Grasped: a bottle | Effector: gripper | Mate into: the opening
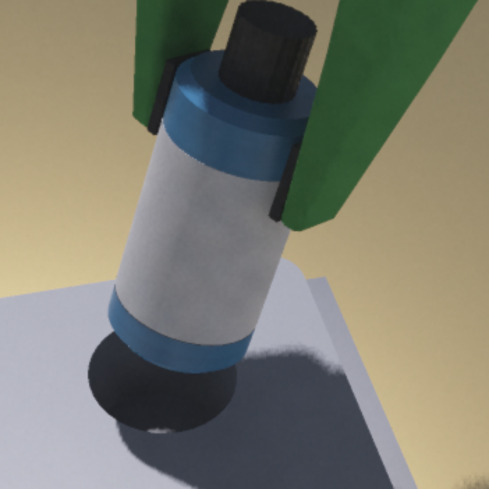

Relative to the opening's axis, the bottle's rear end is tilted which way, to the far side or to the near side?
Far side
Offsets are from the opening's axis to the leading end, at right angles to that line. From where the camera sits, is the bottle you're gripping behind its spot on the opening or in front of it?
In front
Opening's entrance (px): (162, 373)
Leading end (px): (175, 333)
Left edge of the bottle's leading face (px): (115, 319)
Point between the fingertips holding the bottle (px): (229, 169)
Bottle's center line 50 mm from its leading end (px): (252, 98)
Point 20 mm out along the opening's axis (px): (165, 303)
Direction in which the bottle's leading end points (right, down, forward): [-0.24, 0.80, 0.55]
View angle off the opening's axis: 39.7 deg
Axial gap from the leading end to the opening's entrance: 15.3 mm
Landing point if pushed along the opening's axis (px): (173, 386)
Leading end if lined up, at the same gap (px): (164, 320)
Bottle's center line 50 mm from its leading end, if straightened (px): (186, 128)
